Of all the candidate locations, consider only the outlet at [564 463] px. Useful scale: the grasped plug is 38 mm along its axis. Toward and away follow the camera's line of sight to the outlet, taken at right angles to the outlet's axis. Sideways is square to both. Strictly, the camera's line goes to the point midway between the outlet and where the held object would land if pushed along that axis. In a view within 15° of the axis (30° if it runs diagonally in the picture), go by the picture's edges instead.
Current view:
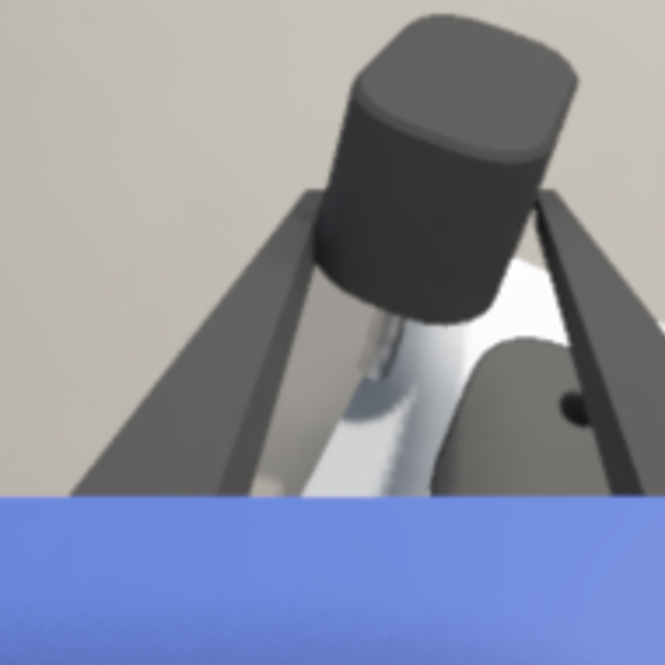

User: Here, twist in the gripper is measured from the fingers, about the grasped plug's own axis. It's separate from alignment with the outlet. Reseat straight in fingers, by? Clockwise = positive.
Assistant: -16.2°
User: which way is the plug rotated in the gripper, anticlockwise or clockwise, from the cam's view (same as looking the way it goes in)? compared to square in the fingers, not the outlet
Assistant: clockwise
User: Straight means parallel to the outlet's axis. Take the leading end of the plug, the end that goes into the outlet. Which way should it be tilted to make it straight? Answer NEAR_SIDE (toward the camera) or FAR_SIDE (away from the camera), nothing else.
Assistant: FAR_SIDE
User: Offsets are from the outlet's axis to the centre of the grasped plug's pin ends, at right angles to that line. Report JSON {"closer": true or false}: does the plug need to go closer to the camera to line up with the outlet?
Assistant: {"closer": true}
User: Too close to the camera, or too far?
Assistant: Too far.
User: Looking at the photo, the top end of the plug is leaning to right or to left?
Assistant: left
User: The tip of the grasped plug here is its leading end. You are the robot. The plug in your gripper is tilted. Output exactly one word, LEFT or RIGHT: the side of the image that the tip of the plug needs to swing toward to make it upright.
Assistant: LEFT
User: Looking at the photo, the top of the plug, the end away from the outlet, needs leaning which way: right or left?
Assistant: right
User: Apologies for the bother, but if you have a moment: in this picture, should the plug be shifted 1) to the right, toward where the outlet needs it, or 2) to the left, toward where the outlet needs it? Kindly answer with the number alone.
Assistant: 1
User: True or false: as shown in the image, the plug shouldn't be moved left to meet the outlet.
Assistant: True
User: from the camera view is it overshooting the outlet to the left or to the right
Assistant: to the left
